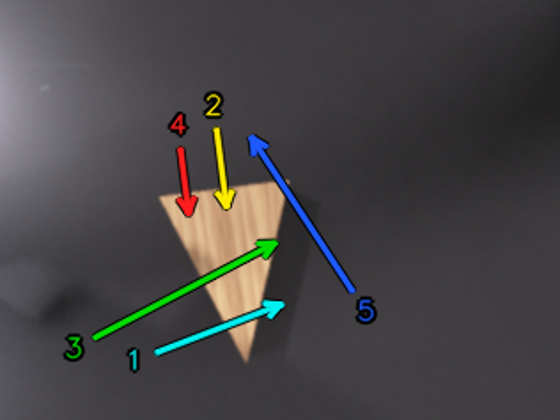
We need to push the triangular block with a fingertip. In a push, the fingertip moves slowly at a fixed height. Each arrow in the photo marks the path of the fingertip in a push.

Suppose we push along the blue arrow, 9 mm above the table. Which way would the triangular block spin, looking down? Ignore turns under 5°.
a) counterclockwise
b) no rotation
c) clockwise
a
